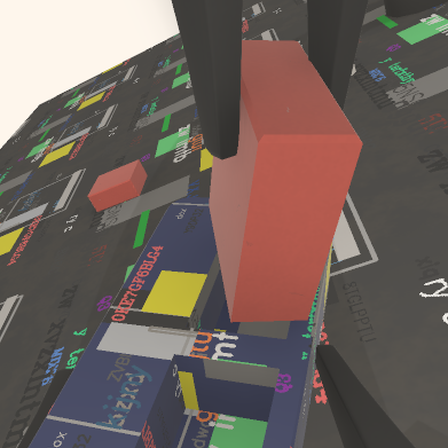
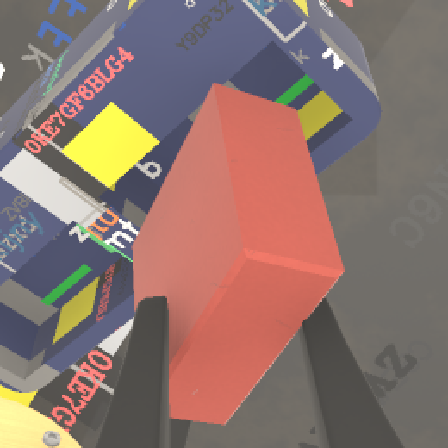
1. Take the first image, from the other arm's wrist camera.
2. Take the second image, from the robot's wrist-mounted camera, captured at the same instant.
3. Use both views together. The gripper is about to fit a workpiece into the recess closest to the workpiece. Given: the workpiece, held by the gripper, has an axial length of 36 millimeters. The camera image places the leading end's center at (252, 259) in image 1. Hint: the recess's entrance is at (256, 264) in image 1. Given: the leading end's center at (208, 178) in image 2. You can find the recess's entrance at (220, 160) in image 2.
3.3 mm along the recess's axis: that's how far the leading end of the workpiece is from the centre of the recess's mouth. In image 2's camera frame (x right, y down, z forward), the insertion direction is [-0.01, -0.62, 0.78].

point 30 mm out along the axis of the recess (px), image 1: (250, 126)
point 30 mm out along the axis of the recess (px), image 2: (217, 276)
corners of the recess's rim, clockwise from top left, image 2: (98, 197), (272, 40), (352, 119), (178, 257)
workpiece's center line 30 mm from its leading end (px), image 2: (229, 319)
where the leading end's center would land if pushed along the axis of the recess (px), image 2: (208, 167)
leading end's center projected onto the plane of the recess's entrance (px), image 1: (252, 272)
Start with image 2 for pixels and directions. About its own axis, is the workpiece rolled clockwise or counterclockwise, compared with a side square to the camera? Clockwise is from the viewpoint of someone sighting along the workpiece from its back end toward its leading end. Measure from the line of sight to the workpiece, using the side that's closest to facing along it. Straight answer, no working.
clockwise
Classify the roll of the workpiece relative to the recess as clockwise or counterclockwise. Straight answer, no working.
counterclockwise
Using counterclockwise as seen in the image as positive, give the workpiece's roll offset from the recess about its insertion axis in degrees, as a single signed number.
21
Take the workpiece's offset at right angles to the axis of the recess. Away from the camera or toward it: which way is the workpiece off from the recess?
away
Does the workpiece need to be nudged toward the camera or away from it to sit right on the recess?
Toward it
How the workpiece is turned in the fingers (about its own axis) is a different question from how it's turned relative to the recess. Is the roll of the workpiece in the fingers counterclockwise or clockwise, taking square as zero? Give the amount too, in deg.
clockwise, 28 degrees
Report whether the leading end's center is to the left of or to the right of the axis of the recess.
left
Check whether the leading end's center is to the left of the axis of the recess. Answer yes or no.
yes
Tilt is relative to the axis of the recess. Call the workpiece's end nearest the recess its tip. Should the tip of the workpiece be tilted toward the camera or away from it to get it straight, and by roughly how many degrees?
Away from the camera, 7°
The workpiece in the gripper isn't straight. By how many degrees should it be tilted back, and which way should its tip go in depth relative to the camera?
7°, tip away from the camera
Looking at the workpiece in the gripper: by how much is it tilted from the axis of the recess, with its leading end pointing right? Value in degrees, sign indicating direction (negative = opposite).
-7
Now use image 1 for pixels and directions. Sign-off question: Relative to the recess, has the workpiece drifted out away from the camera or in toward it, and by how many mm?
In toward the camera, 2 mm
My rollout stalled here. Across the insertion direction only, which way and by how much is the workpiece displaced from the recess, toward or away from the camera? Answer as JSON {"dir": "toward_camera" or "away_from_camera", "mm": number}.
{"dir": "toward_camera", "mm": 2}
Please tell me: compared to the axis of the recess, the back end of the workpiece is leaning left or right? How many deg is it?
right, 10 degrees
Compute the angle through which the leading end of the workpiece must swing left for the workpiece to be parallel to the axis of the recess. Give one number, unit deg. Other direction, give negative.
-10
